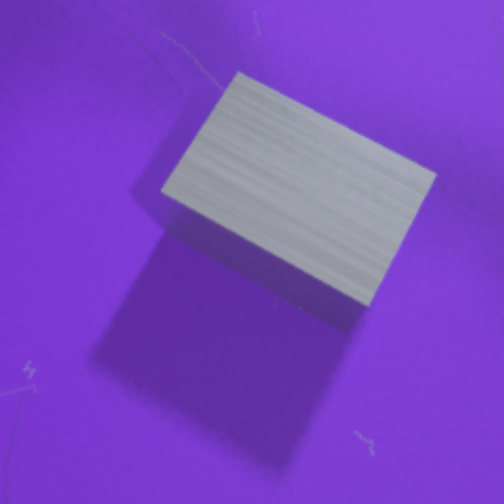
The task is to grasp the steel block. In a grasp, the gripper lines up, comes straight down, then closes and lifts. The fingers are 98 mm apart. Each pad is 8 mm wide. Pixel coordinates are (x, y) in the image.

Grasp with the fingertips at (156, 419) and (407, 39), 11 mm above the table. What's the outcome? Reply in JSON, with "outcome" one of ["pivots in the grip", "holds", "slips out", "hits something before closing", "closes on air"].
{"outcome": "holds"}
